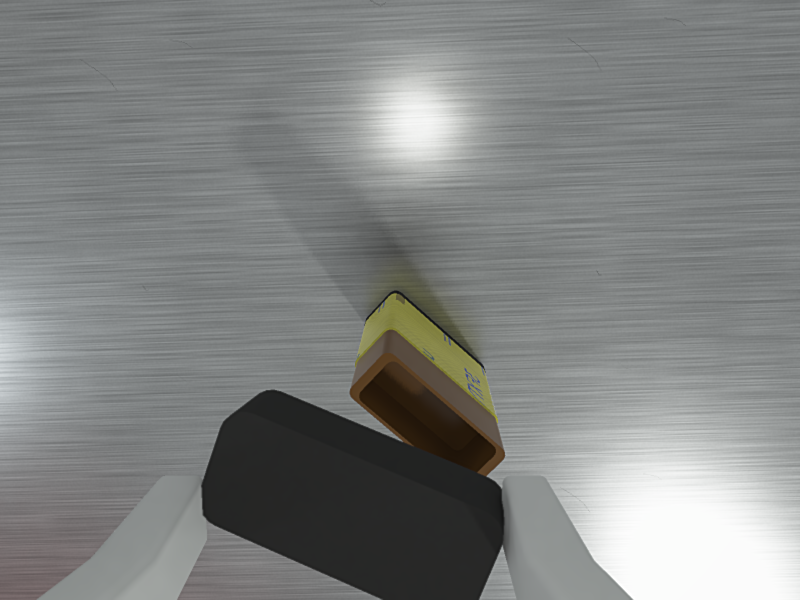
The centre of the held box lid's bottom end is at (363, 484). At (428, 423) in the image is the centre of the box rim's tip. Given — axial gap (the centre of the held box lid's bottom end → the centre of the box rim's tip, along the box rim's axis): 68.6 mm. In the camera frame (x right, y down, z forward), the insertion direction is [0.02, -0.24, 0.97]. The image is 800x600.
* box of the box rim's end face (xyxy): [345, 348, 509, 495]
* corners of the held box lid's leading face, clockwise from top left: (258, 381), (513, 486), (469, 589), (224, 483)
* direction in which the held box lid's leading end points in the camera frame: [0.17, -0.14, 0.98]
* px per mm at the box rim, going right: 3.4
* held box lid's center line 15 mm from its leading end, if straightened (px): (357, 526)
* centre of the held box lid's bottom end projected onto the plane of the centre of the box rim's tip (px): (381, 368)
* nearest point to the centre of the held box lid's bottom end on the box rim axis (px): (432, 563)
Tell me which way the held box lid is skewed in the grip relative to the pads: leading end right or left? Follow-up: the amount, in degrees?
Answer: right, 10°
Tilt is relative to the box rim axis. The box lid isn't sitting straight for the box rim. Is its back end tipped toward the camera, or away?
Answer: Toward
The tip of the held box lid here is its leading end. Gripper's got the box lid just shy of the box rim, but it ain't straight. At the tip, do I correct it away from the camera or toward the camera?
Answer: Toward
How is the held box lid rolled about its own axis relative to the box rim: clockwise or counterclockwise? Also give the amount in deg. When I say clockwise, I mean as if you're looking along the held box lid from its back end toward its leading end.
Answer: counterclockwise, 22°
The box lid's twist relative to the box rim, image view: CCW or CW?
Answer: CCW
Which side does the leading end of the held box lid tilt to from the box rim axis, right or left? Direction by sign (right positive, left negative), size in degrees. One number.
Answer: 8
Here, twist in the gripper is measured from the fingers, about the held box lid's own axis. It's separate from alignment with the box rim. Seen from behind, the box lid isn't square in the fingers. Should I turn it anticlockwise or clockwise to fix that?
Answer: anticlockwise
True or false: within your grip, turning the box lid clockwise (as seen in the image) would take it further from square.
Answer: True
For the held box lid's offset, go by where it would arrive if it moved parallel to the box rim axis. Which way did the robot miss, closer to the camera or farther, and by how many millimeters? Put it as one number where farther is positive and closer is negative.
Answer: -16.6 mm
